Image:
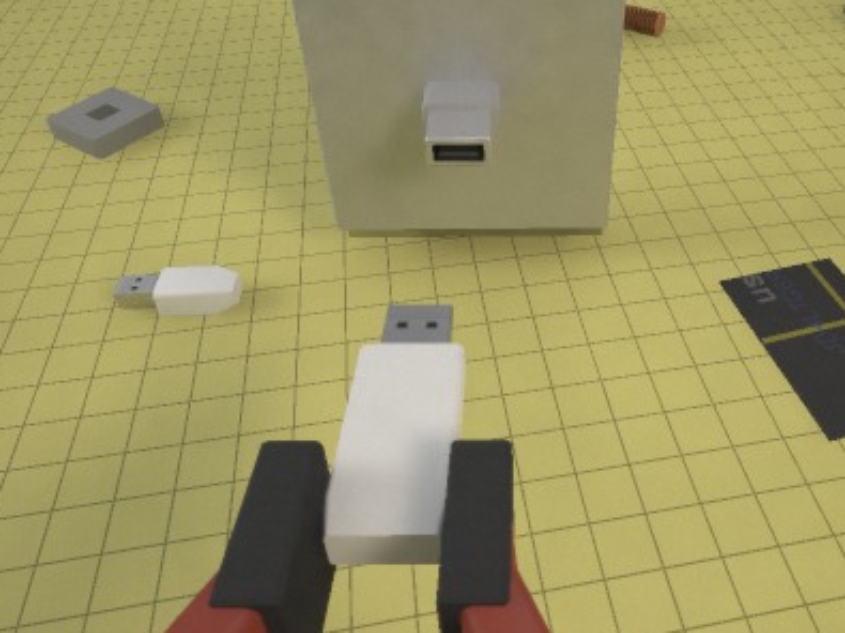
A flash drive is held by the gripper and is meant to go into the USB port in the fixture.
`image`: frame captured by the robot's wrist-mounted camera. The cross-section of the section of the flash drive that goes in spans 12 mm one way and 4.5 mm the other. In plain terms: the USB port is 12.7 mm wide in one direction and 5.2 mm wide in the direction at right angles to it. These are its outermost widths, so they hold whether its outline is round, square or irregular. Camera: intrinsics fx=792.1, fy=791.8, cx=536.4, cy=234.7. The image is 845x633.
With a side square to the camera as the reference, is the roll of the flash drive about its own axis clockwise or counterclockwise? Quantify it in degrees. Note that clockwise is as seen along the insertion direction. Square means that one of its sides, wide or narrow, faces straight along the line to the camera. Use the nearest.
counterclockwise, 11°
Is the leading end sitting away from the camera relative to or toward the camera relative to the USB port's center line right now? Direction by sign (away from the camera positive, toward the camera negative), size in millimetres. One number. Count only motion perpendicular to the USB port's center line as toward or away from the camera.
-3
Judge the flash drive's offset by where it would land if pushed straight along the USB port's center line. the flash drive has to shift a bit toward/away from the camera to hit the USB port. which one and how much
away, 3 mm
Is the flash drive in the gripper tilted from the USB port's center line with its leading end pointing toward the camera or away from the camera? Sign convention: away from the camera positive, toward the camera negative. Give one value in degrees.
4
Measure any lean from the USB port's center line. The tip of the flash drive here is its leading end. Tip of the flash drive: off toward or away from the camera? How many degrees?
Away, 4°
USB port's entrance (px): (458, 153)
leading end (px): (421, 313)
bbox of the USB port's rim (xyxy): [431, 143, 484, 161]
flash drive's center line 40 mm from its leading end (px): (392, 495)
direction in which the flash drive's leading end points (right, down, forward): [-0.01, -0.59, 0.81]
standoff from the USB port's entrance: 59 mm
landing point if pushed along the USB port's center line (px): (443, 140)
